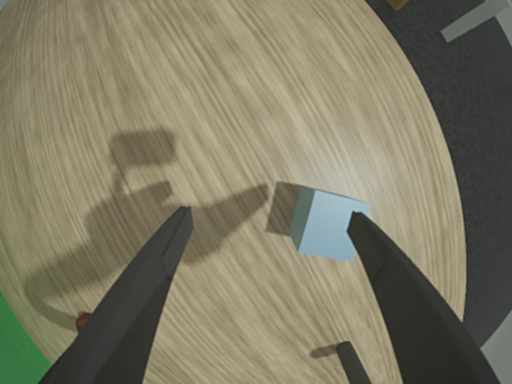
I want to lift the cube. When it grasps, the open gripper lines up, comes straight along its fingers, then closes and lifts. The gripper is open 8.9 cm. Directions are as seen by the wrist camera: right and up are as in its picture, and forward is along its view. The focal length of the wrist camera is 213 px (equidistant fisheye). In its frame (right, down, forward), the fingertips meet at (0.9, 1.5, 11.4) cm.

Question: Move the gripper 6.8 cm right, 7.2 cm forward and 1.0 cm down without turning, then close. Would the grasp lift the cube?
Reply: Yes.
